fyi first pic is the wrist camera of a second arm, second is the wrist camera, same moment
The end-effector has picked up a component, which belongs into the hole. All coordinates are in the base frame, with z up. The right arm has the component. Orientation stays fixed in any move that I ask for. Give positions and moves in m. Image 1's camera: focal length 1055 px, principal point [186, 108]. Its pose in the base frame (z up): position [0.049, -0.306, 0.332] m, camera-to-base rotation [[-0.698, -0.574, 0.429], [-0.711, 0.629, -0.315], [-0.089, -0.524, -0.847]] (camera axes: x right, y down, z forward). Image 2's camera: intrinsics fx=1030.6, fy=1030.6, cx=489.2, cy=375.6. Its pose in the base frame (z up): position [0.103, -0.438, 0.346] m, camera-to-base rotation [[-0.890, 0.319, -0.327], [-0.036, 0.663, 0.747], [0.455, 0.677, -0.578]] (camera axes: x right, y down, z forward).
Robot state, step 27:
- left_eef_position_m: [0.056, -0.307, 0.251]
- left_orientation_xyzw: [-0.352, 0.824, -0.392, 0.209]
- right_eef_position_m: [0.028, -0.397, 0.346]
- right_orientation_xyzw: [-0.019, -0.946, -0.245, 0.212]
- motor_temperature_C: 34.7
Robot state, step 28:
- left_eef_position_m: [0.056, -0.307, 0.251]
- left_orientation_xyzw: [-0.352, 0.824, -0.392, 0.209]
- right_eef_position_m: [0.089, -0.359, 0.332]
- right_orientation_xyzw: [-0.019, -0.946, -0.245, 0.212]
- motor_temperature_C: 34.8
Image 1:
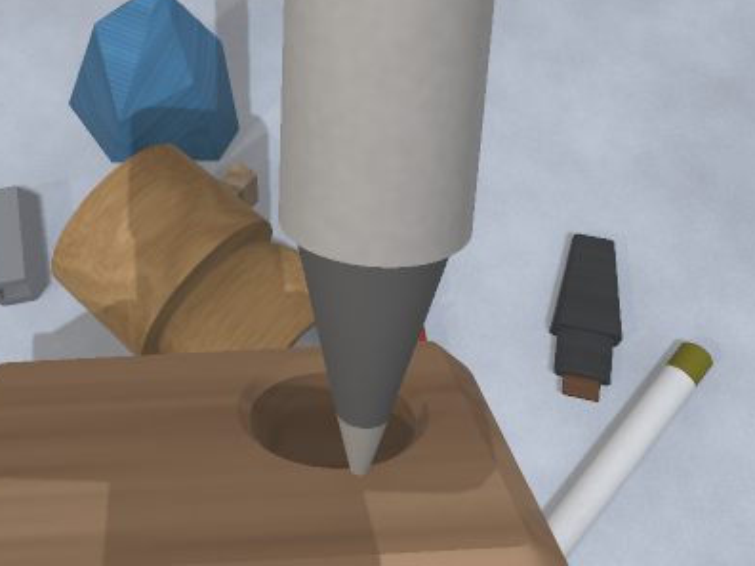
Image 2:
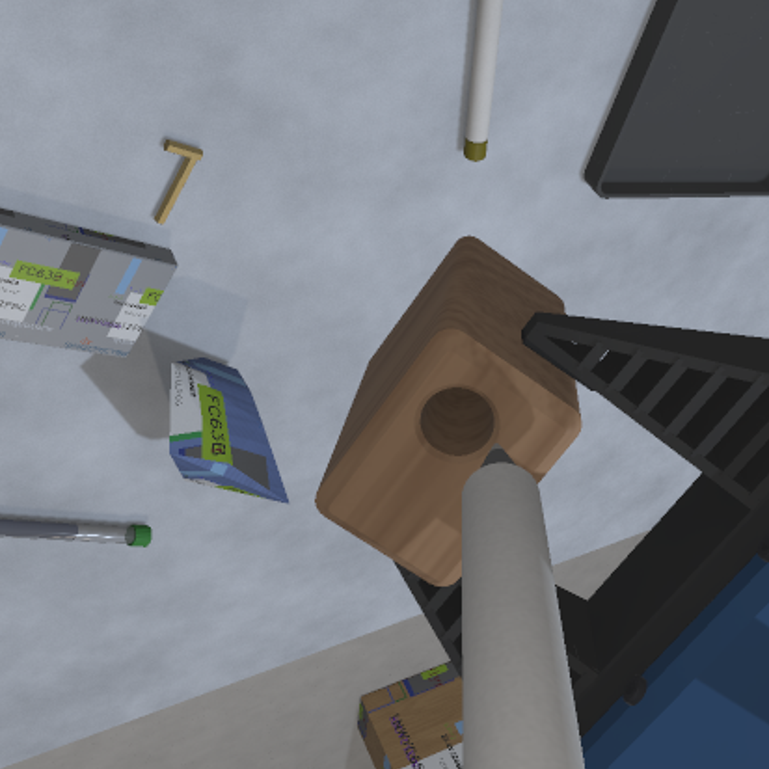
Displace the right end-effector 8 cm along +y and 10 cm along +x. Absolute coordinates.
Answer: [0.189, -0.279, 0.332]

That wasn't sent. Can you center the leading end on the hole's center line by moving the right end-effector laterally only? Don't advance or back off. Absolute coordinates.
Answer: [0.093, -0.362, 0.328]
